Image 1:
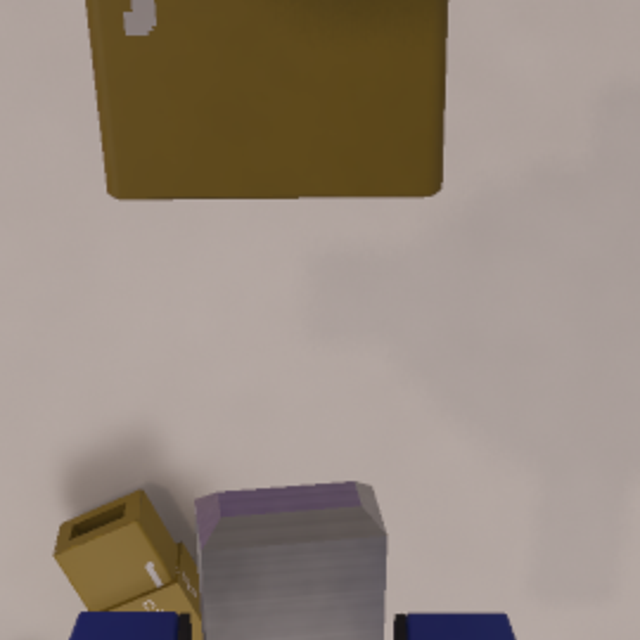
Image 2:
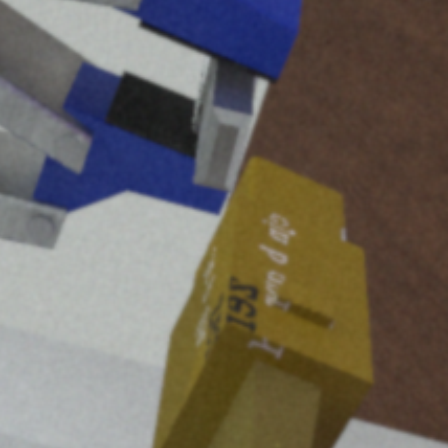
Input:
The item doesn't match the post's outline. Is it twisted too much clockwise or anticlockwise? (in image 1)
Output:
clockwise

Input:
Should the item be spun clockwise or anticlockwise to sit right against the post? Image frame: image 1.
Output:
anticlockwise

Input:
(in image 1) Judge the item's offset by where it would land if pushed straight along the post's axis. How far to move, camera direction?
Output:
7.2 mm toward the camera.

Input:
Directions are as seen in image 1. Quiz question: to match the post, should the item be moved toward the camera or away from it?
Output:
Toward it
